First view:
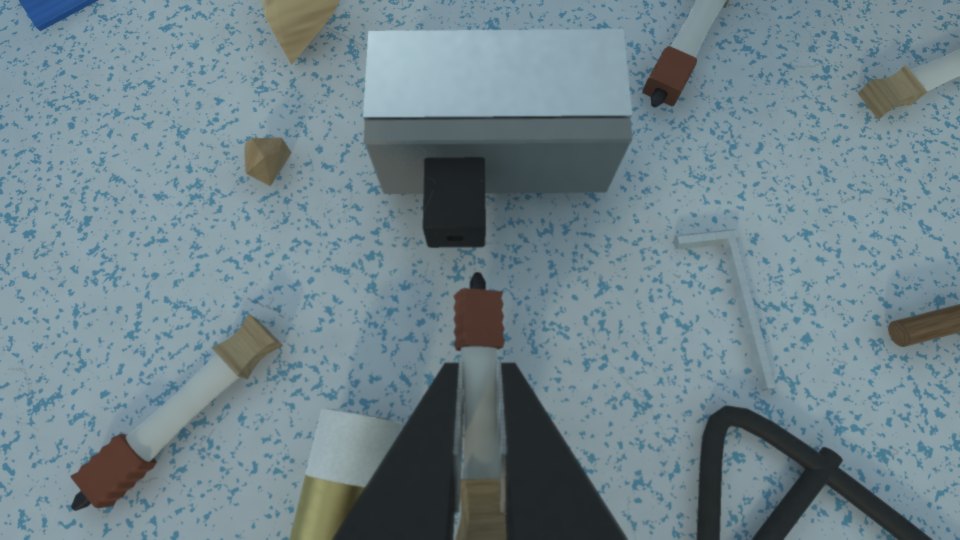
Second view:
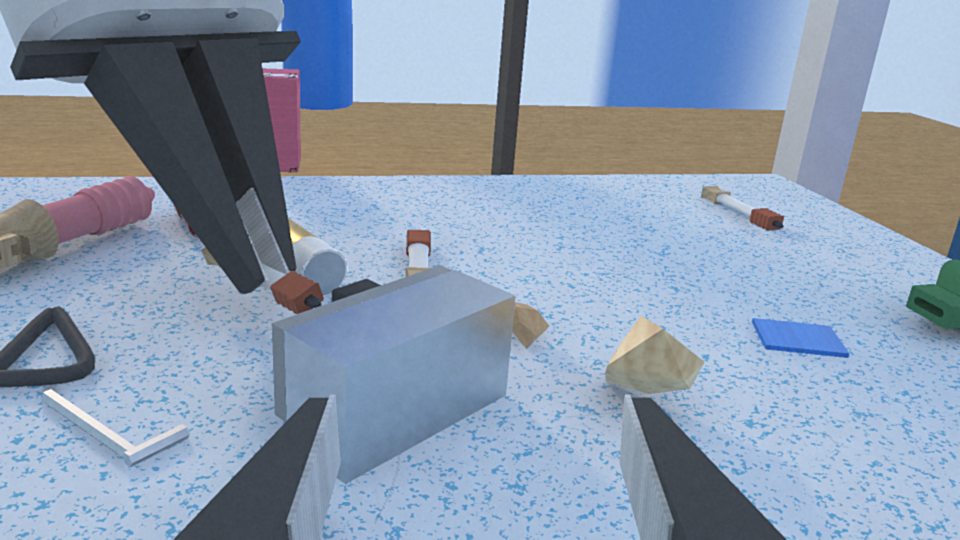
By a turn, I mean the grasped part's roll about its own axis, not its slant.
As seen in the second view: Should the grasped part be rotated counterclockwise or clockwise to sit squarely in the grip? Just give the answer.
clockwise
